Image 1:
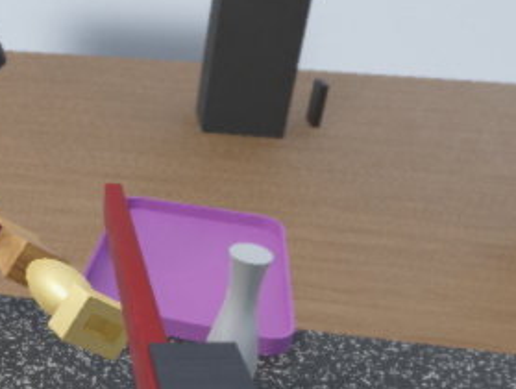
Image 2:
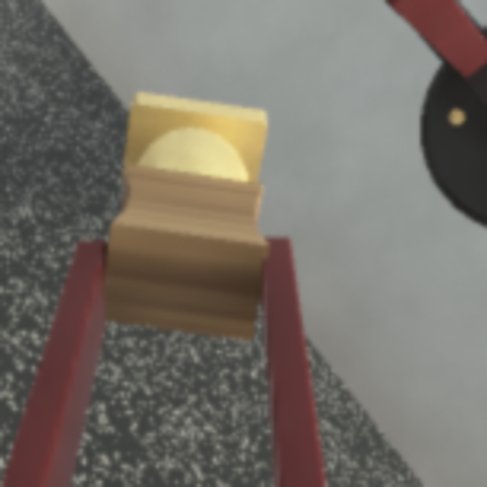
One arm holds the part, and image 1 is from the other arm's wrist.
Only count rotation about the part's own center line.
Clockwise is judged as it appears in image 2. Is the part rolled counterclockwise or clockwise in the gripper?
clockwise
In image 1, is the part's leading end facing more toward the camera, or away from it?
toward
